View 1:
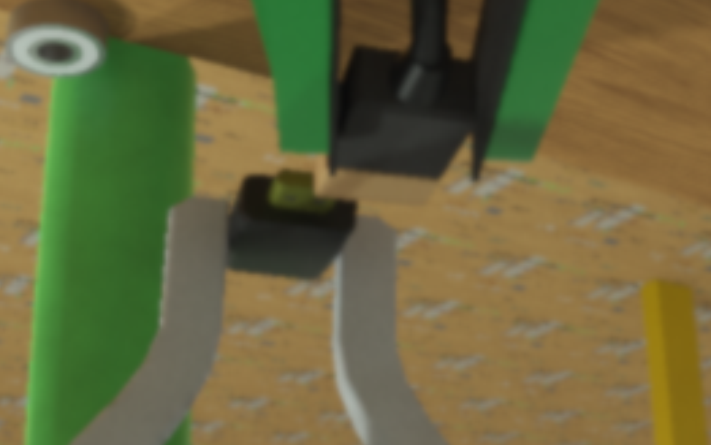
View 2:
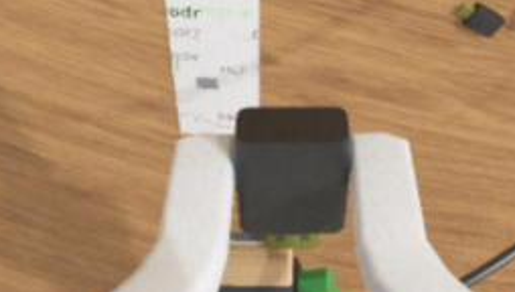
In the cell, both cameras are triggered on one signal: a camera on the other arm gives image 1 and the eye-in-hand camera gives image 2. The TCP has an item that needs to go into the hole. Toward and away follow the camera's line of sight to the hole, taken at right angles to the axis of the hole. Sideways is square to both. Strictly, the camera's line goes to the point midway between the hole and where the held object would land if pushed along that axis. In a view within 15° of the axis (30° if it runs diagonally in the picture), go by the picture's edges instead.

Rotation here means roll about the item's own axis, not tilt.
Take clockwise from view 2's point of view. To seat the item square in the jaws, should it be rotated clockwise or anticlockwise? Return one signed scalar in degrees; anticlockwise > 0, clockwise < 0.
-1
